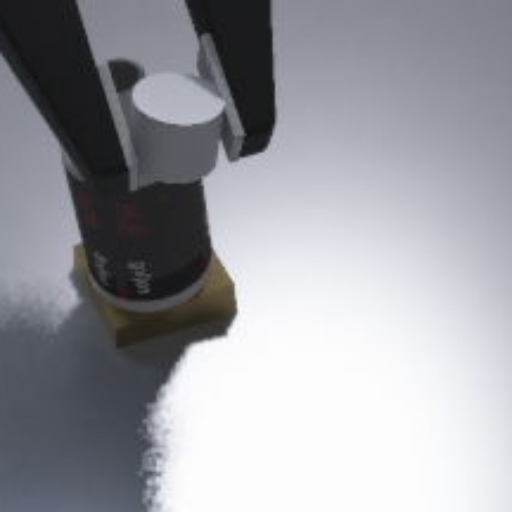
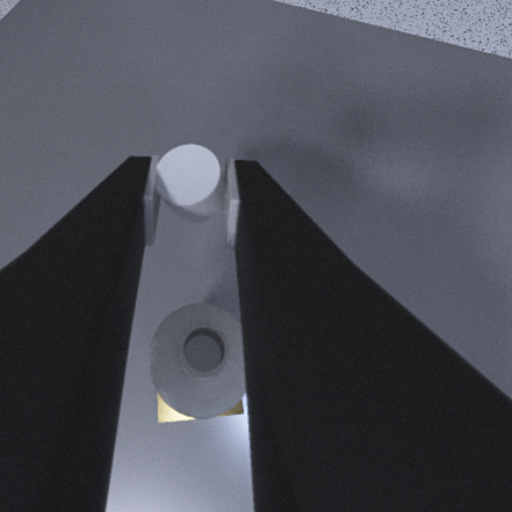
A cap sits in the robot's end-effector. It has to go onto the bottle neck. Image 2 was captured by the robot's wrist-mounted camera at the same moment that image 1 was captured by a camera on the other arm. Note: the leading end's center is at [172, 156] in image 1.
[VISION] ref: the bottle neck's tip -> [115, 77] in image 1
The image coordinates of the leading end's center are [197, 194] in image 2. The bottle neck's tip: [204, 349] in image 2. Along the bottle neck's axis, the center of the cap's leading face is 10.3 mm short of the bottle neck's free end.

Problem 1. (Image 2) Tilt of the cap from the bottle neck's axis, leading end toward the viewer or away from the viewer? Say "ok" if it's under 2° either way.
Away
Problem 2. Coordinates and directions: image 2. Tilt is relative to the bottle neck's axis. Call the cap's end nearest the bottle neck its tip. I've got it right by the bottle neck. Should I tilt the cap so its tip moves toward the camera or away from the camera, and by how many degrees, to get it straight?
Tip toward the camera, 5°
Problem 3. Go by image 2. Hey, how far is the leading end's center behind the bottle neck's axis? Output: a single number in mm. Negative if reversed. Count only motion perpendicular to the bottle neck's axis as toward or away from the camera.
41
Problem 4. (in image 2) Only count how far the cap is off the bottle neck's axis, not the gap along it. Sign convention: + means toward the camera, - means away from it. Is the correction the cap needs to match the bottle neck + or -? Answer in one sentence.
The correction is +.
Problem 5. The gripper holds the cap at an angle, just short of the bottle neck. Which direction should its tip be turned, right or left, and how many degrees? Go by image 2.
Left, 13 degrees
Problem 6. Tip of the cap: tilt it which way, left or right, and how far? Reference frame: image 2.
13° to the left
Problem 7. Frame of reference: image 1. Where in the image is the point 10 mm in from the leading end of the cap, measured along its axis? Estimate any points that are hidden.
[176, 115]
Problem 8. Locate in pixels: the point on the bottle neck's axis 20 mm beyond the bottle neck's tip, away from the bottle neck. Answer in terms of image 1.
[101, 6]
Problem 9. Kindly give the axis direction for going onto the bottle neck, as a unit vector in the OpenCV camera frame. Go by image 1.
[0.08, 0.70, 0.71]
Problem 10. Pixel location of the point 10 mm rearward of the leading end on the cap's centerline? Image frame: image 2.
[190, 180]
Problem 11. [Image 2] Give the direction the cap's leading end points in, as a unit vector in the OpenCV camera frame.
[0.22, 0.45, 0.87]
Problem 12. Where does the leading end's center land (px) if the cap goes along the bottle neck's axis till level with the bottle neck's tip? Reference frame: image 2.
[196, 208]
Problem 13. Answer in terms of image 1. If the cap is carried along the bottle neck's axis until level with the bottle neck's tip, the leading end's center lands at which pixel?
[178, 193]
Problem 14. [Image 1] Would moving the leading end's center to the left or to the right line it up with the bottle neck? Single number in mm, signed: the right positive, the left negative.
-9
